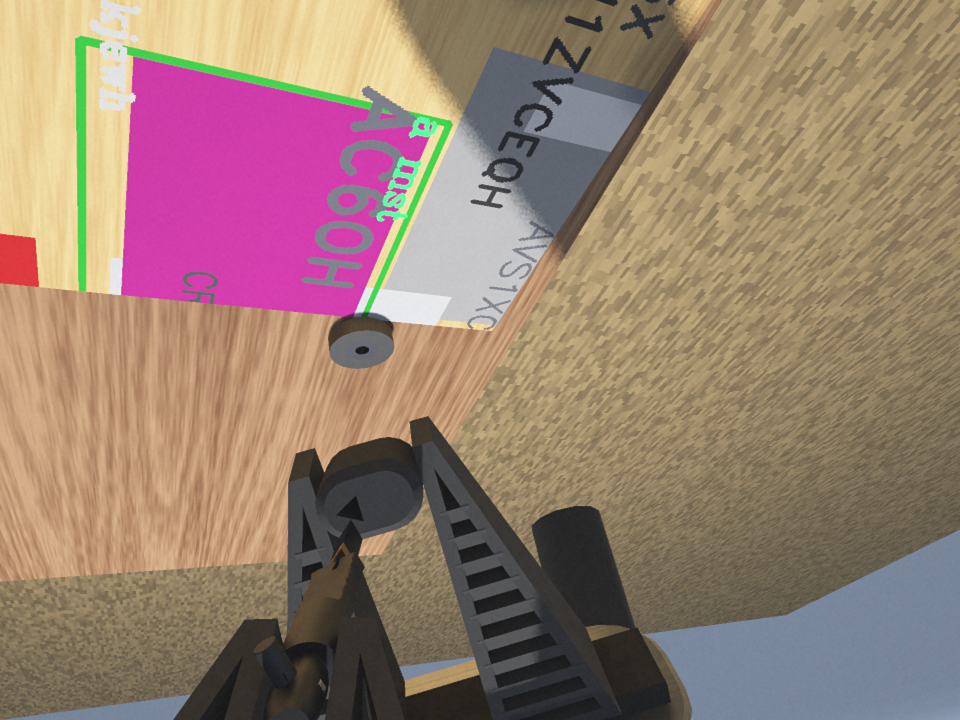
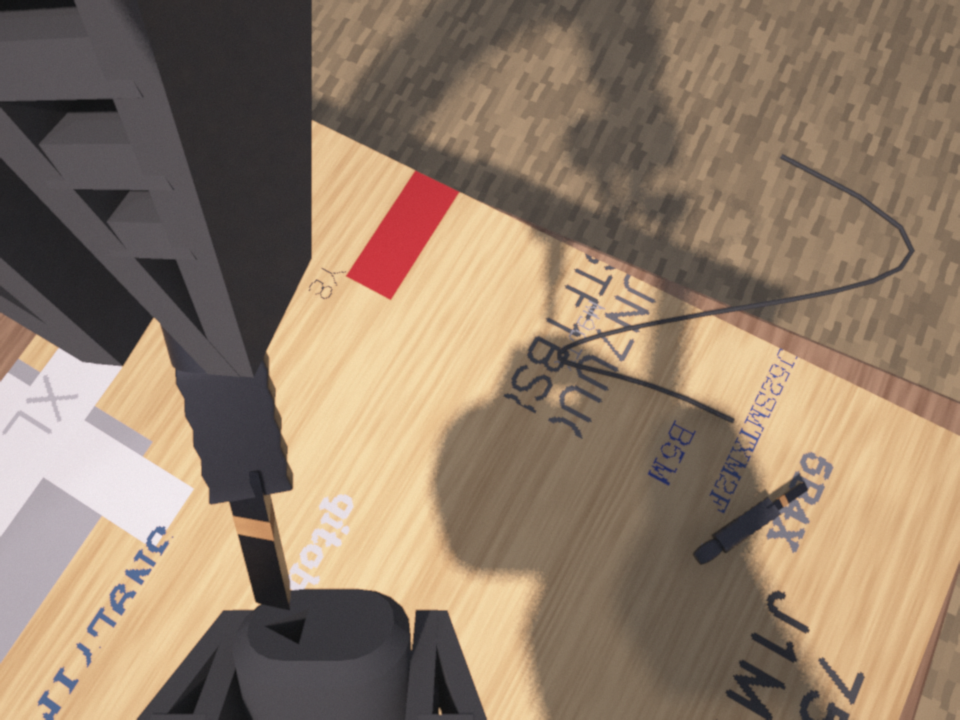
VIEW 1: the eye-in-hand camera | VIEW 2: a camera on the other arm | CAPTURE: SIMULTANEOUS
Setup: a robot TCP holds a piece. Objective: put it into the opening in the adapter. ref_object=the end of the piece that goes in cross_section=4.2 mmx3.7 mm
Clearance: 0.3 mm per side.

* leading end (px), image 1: (350, 531)
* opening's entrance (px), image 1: (351, 510)
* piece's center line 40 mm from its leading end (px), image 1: (306, 669)
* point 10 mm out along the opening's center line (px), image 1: (347, 532)
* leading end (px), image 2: (278, 598)
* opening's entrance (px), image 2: (290, 626)
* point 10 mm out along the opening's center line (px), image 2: (279, 557)
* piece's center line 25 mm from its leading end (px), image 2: (230, 396)
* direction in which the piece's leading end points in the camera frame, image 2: [0.05, 0.89, 0.45]
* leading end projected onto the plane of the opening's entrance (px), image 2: (285, 638)
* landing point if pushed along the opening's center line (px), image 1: (353, 519)

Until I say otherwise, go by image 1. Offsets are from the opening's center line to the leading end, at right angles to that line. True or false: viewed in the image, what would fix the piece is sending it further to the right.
False

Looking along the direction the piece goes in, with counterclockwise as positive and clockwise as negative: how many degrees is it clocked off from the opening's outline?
13°

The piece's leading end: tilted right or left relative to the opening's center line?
right

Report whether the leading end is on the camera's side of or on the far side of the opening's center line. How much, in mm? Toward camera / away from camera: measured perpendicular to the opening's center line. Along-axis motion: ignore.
far side, 1.6 mm

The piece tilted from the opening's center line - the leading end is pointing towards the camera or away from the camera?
towards

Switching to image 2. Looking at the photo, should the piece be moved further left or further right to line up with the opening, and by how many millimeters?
Further right, 0.8 mm

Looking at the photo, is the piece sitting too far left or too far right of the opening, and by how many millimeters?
Too far left, 0.8 mm
